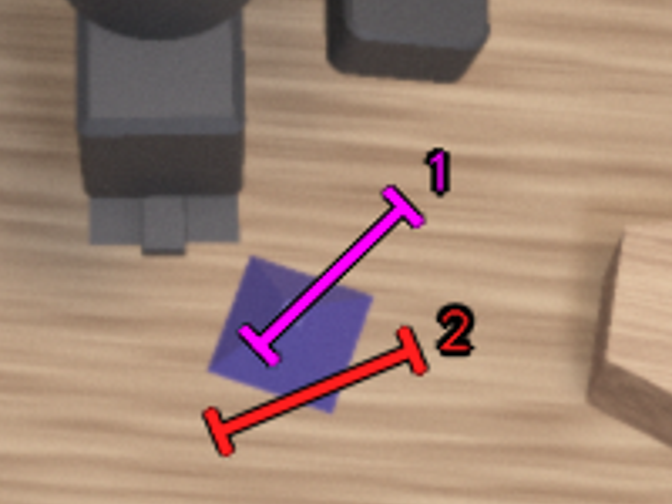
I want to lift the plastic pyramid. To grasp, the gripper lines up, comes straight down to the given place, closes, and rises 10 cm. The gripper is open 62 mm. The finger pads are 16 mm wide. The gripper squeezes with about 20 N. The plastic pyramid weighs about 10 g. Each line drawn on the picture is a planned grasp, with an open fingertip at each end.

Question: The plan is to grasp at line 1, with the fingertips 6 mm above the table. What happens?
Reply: A finger hits the plastic pyramid on the way in.
